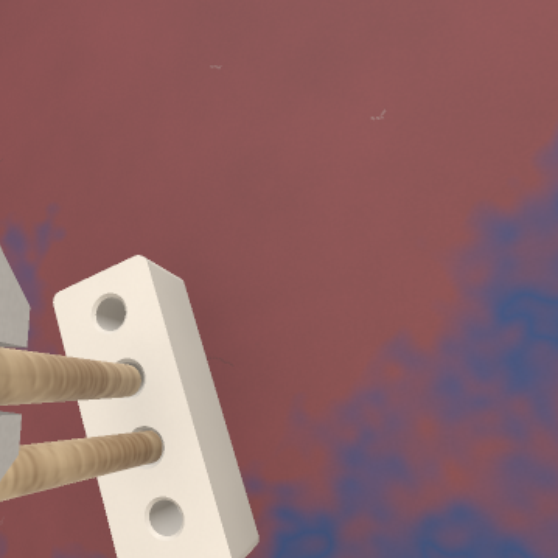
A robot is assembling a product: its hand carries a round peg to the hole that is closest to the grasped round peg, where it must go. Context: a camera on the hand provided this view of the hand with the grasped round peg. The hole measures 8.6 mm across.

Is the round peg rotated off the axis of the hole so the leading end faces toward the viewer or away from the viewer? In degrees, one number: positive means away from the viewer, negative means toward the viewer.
10

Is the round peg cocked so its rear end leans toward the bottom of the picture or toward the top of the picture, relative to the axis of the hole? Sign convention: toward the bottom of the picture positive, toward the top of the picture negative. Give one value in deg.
1

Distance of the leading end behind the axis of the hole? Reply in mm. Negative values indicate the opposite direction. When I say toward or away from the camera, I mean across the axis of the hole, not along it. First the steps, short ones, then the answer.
Leading end at x=125, y=380, hole at x=126, y=379
Gap along the axis ≈ 2.4 mm
Pushed straight in, it lands at x=129, y=381
Its miss has a component of 3.5 px toward the viewer
Scale that way ≈ 3.63 px/mm
Offset = 3.5 / 3.63 = 1.0 mm
So: -1.0

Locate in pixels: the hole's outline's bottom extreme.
x=125, y=396

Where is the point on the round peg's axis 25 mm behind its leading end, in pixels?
x=84, y=379

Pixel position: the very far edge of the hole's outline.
x=111, y=378

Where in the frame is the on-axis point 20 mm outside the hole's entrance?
x=81, y=375

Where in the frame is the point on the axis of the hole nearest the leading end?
x=121, y=378

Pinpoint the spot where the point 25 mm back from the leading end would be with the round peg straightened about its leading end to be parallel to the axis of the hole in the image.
x=64, y=375
